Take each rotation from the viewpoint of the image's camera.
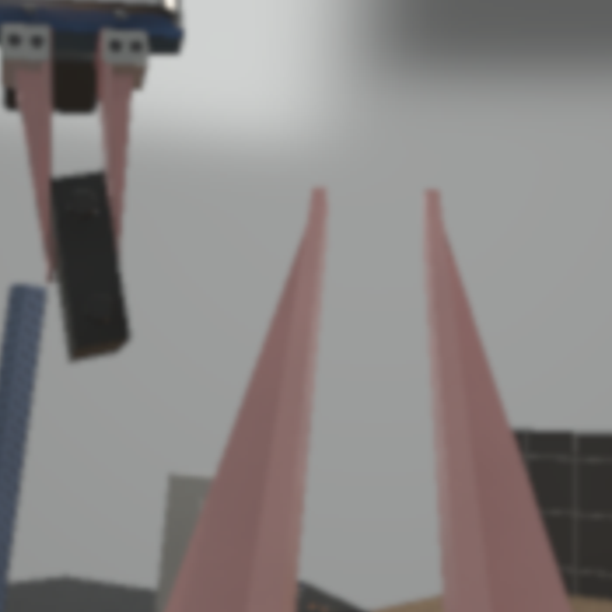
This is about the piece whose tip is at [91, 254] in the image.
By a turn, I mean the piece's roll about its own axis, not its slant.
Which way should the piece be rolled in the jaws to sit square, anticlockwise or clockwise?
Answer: Clockwise
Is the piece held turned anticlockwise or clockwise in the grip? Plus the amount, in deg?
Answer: 8° anticlockwise
